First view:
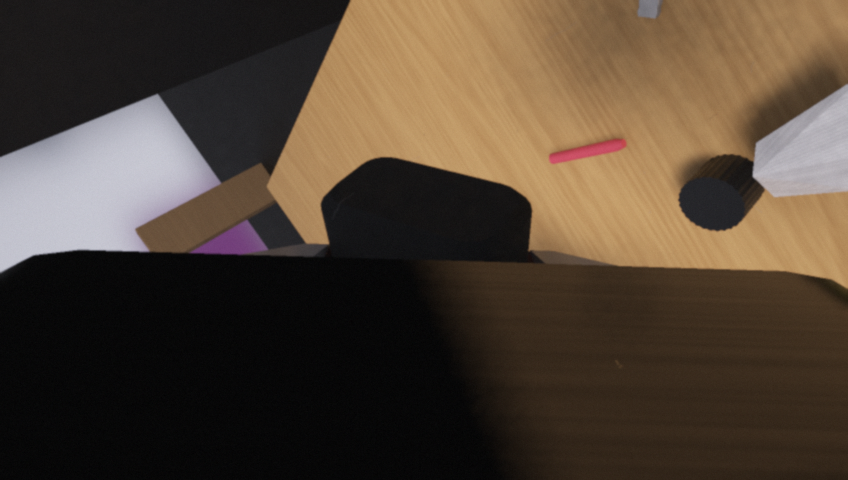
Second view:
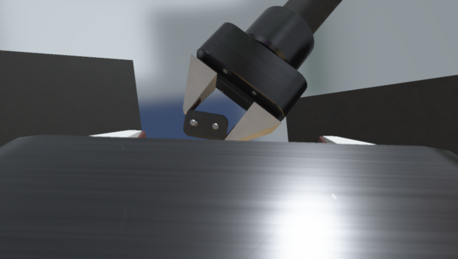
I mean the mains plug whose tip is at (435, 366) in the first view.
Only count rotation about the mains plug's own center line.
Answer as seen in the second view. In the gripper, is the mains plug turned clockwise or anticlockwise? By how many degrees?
anticlockwise, 29 deg
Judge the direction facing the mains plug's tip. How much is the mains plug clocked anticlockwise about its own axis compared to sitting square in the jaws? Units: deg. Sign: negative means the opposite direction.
29
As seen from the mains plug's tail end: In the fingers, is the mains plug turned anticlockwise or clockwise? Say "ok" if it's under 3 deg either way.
clockwise
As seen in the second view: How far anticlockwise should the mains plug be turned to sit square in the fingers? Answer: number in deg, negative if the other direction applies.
-29
